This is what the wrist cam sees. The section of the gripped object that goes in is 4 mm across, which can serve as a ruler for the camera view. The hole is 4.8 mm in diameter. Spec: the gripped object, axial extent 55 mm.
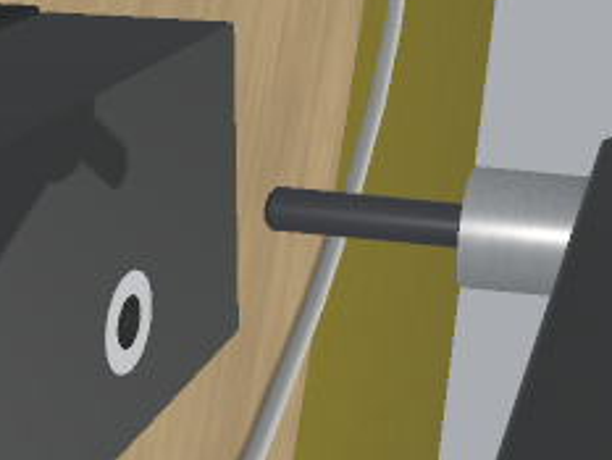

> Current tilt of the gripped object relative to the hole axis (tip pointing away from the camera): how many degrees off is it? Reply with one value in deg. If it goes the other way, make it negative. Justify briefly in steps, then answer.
If it were straight, the gripped object would be seen about 71° from end-on
It's seen about 75° from end-on
Its tail end leans 75 - 71 = 4° away from the camera, so its tip points towards the camera
=> -4

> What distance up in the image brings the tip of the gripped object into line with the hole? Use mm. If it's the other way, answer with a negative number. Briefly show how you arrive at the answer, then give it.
Tip at [268, 207], hole at [128, 322]
Gap along the axis ≈ 10.8 mm
Pushed straight in, it lands at [151, 200]
Its miss has a component of 122.9 px up in the image
Scale that way ≈ 11.47 px/mm
Offset = 122.9 / 11.47 = 10.7 mm
=> -10.7

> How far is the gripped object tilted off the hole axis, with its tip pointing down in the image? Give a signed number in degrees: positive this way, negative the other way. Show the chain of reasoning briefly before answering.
Tip at [268, 207]
20 mm back along its center line: [490, 228]
If it were straight, that would be at [488, 220]
The difference has a component of 7.1 px down in the image
At about 11.27 px/mm, that's 7.1 / 11.27 = 0.6 mm
Its tail end leans asin(0.6 / 20) = 2° that way, so its tip points up in the image
=> -2

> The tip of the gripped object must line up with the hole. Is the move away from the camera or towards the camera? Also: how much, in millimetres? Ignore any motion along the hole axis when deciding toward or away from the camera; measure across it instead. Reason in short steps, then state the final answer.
Tip at [268, 207], hole at [128, 322]
Gap along the axis ≈ 10.8 mm
Pushed straight in, it lands at [151, 200]
Its miss has a component of 5.6 px away from the camera
Scale that way ≈ 4.66 px/mm
Offset = 5.6 / 4.66 = 1.2 mm
=> towards, 1.2 mm

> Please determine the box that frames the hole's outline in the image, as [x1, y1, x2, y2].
[116, 294, 140, 349]

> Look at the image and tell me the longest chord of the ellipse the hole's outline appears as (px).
56 px

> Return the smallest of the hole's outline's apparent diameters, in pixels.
22 px

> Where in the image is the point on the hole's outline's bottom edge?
[125, 349]

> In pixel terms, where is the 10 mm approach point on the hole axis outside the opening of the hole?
[240, 329]
